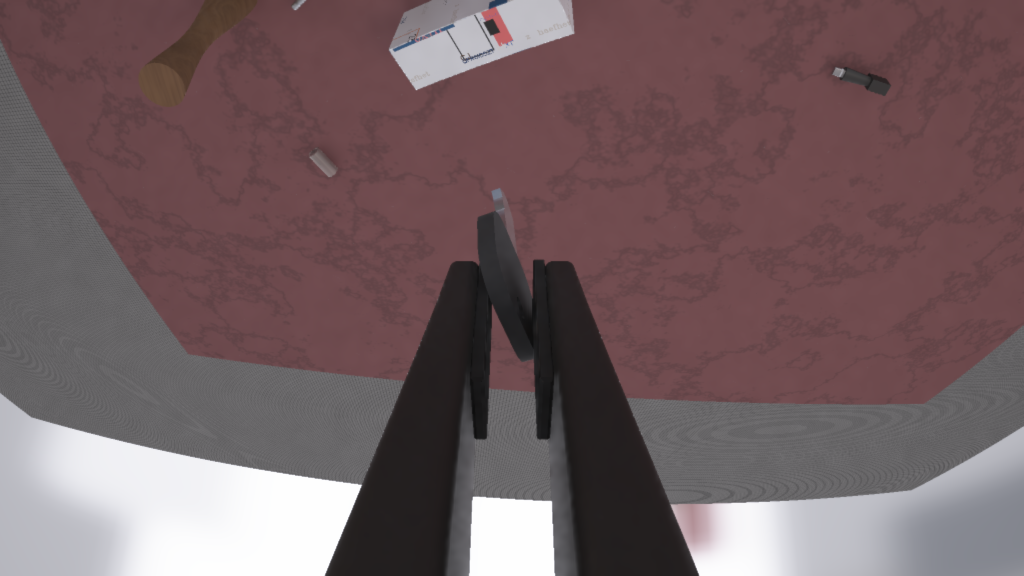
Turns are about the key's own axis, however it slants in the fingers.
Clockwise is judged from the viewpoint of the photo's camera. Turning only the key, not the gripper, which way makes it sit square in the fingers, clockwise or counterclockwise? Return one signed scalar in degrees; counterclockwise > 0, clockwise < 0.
-19

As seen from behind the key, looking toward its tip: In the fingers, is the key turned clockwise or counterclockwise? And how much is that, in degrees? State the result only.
counterclockwise, 19 deg

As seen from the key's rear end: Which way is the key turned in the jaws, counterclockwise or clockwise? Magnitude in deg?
counterclockwise, 19 deg

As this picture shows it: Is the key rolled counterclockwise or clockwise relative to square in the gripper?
counterclockwise
